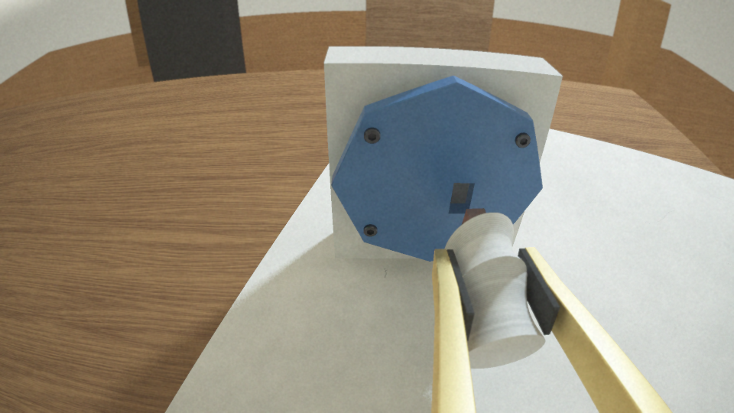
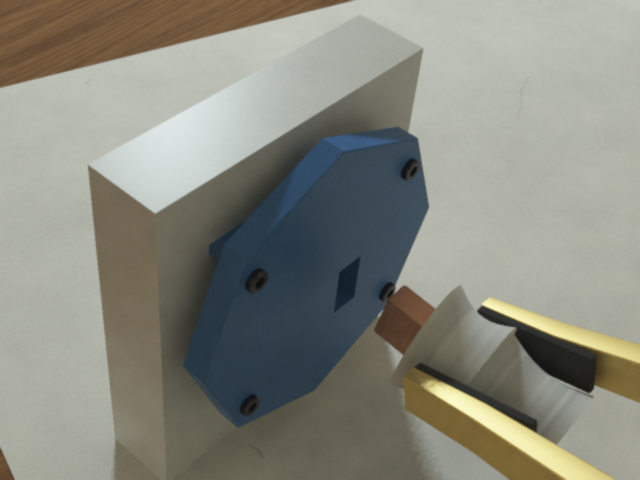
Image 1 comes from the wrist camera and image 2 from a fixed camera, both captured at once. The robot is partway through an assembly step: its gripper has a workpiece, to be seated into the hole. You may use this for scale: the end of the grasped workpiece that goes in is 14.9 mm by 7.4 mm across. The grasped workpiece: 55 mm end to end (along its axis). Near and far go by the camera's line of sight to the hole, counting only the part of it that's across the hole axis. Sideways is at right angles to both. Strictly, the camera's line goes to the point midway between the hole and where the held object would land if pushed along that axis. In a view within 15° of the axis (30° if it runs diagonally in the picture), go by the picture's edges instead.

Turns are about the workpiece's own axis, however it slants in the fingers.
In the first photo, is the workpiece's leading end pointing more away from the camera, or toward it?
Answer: Away
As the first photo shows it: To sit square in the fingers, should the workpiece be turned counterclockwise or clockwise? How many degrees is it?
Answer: 0°
